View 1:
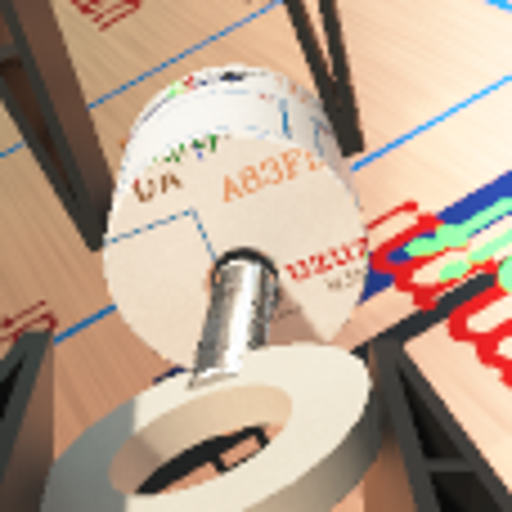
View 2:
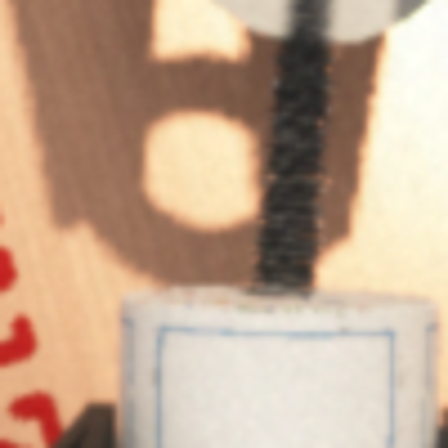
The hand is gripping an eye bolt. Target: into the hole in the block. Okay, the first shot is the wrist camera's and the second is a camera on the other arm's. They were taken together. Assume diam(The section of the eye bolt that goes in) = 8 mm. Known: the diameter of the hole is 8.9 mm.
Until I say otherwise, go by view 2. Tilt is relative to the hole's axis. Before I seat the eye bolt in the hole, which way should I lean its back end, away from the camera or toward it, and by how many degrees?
Away from the camera, by 3 degrees.

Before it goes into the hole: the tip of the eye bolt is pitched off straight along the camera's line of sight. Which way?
Away from the lens
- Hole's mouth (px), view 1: [245, 284]
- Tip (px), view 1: [244, 286]
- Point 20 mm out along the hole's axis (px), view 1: [246, 355]
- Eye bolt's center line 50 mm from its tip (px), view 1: [202, 488]
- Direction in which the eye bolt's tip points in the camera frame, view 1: [0.10, -0.30, 0.95]
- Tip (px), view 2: [283, 289]
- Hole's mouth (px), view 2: [283, 294]
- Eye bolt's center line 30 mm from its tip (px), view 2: [309, 9]
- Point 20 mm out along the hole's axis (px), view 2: [286, 108]
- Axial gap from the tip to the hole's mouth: 0 mm
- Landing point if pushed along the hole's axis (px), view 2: [283, 294]
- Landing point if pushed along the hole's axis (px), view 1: [244, 284]

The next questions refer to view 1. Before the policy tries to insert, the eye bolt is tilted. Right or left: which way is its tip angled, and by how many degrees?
Right, 5 degrees

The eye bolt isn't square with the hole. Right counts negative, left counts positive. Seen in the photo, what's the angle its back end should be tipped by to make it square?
-5°
